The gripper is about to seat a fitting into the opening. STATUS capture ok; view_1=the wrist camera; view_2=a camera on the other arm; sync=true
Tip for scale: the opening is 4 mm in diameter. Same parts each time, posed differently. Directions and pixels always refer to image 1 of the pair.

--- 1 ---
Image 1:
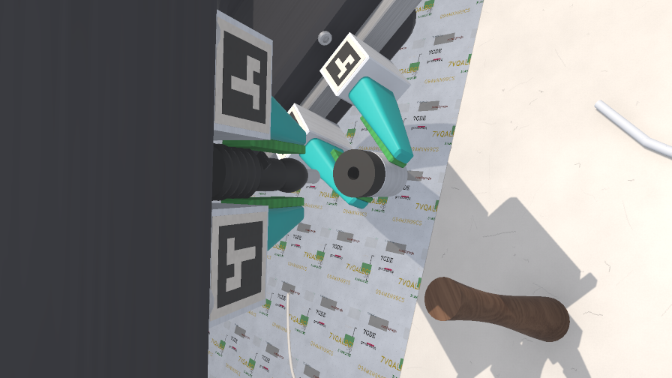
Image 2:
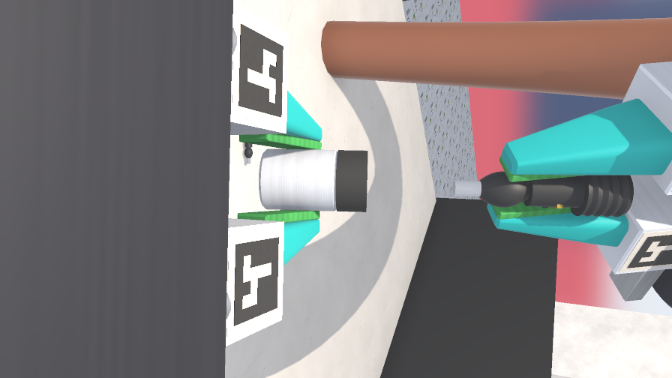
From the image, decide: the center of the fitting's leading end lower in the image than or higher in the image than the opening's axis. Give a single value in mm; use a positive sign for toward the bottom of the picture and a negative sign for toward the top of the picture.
1.4

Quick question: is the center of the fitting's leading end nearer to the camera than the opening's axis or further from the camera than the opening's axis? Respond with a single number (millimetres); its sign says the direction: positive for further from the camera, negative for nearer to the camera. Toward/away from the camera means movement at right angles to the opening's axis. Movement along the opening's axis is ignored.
0.1

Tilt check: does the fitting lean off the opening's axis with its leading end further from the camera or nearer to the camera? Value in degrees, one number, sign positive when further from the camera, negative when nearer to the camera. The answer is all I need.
0

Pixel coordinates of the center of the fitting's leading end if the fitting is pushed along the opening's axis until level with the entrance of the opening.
(352, 178)

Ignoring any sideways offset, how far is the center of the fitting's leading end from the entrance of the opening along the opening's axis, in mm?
20.1 mm

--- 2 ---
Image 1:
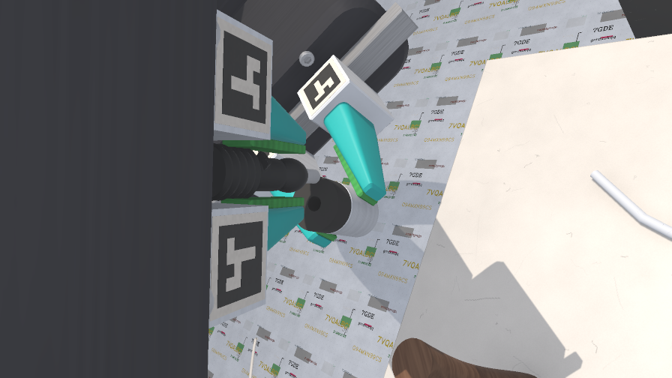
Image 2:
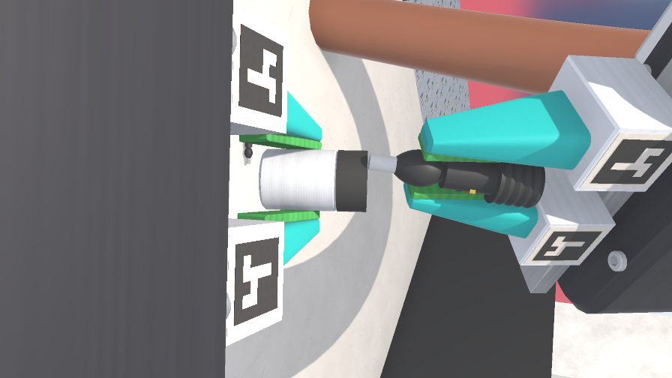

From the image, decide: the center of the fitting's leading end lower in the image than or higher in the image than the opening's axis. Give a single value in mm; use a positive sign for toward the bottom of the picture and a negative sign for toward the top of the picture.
-6.8

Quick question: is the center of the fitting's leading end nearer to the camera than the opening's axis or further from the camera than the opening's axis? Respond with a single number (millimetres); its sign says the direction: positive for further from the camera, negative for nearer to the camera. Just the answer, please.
1.9

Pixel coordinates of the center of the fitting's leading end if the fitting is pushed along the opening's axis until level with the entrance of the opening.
(315, 176)

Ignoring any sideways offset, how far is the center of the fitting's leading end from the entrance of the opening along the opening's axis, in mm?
0.4 mm

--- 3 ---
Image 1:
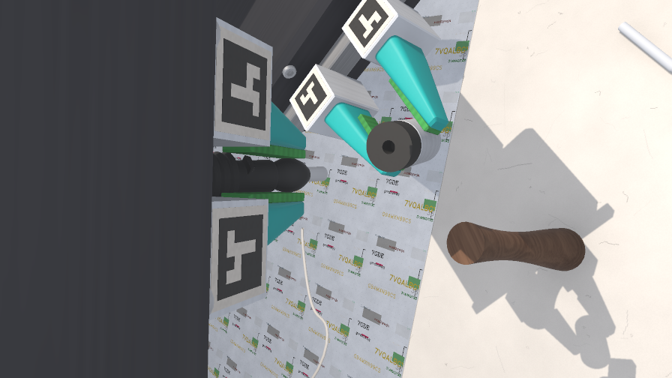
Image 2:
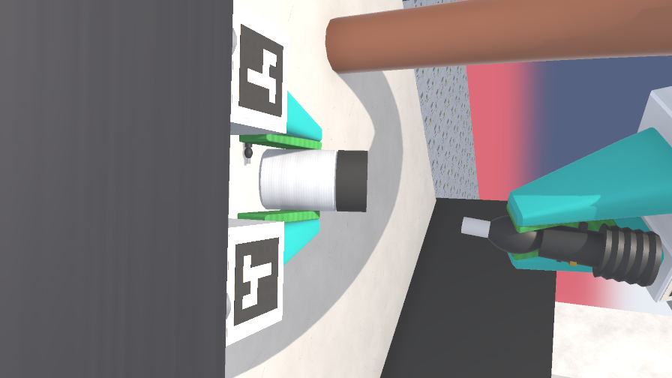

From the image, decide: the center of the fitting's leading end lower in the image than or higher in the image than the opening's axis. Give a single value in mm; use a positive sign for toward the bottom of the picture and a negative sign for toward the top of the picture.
2.8

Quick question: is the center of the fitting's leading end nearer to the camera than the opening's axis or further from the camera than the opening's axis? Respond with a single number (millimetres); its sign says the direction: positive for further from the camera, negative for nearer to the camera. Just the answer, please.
9.1

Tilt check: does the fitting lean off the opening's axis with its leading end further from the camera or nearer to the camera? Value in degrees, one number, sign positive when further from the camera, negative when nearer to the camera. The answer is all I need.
-15

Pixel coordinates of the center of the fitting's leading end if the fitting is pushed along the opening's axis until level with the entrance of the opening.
(363, 163)

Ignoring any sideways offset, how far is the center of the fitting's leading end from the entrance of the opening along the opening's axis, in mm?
21.6 mm

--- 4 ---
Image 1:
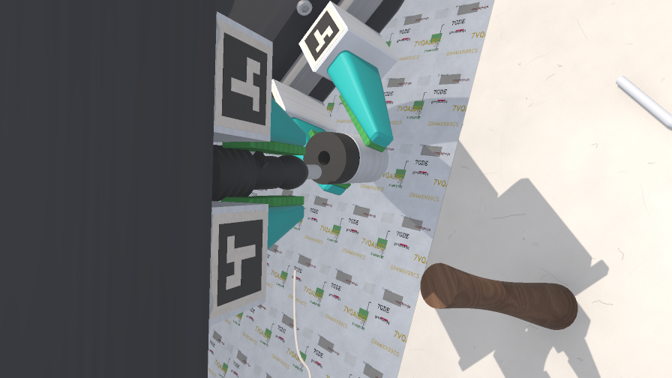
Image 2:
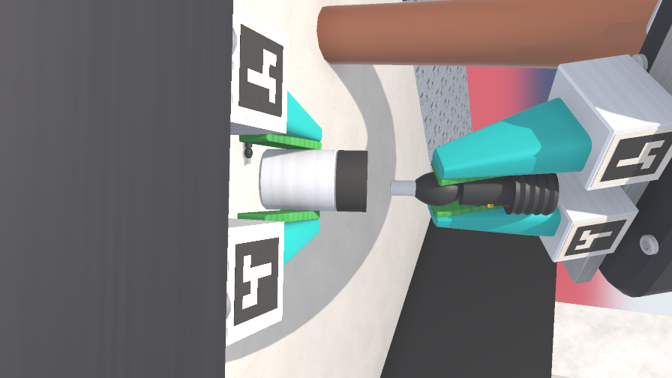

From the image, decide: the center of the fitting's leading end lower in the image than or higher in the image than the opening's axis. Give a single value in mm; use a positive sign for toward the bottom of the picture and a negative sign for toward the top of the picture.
3.7

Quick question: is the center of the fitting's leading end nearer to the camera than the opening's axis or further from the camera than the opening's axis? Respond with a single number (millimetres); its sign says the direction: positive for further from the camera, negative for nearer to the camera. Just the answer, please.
-1.6

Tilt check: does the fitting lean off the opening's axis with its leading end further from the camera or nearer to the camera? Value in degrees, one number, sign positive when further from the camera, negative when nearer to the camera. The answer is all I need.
0

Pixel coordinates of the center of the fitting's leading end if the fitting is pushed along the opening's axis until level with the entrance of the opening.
(328, 171)

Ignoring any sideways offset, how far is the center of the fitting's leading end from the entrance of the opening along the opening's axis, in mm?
5.6 mm

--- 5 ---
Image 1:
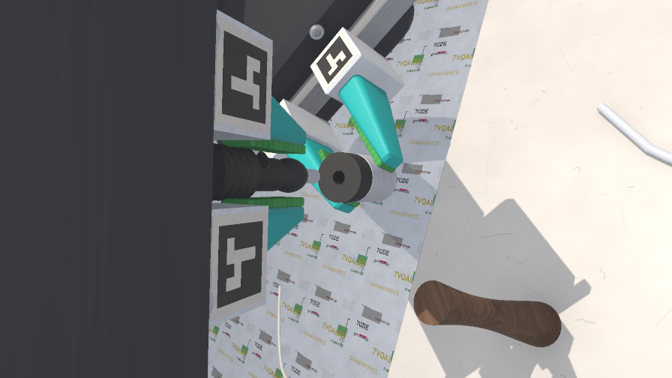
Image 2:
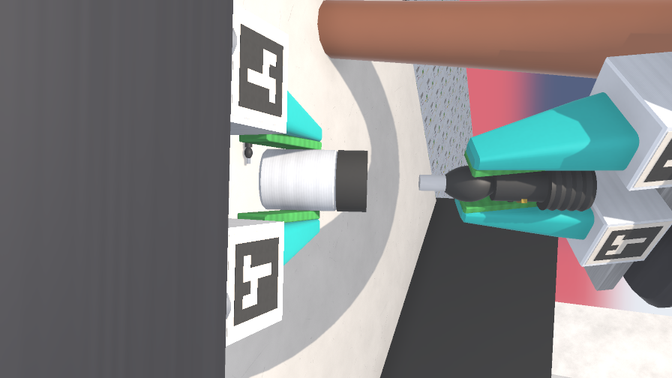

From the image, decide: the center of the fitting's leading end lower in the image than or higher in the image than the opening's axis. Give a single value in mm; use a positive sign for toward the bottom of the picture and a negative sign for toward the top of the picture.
0.0

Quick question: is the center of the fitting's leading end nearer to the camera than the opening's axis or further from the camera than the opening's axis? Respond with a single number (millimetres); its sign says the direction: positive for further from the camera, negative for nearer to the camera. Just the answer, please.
0.0

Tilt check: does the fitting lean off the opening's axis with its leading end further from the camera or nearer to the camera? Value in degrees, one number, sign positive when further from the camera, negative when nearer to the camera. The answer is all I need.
0

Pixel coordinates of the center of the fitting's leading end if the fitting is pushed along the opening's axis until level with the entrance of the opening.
(338, 177)

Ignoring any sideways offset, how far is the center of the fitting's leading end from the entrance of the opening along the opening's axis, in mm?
12.0 mm
